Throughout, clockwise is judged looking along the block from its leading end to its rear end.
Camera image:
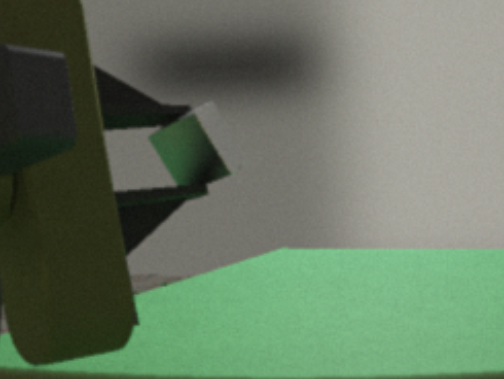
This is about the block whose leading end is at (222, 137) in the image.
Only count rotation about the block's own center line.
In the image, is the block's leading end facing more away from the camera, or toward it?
Toward
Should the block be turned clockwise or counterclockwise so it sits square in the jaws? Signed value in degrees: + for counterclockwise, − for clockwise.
-26.0
